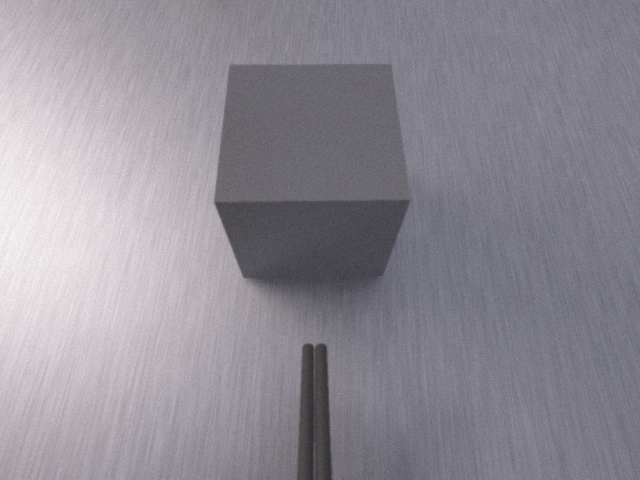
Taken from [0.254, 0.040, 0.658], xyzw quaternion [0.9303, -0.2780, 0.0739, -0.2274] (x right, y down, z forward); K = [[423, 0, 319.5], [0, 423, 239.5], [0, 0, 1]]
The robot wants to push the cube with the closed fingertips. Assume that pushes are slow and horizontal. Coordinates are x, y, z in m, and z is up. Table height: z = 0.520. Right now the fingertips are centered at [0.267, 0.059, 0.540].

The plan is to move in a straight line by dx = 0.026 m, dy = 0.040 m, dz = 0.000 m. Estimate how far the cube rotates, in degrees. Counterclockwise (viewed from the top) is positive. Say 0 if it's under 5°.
0

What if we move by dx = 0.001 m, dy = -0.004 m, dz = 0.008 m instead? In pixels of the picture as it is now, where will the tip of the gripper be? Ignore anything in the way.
[325, 372]

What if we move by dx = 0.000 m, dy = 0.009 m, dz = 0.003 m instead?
[295, 333]

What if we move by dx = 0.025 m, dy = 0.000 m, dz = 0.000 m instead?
[386, 317]

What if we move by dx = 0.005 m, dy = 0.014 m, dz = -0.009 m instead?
[303, 322]

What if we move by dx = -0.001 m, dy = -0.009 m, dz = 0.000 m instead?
[330, 395]

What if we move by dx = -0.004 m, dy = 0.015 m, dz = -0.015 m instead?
[277, 342]
